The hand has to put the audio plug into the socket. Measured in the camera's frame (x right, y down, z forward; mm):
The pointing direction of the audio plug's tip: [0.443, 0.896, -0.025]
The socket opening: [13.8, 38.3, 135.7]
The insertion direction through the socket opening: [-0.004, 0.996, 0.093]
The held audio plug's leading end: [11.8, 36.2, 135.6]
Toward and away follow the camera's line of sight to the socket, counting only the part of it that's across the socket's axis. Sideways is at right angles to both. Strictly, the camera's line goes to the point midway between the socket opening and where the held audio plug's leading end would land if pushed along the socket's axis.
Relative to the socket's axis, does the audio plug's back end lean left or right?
left
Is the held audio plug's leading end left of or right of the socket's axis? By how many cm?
left, 0.21 cm
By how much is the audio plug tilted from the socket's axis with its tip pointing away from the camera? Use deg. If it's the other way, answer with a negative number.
-4
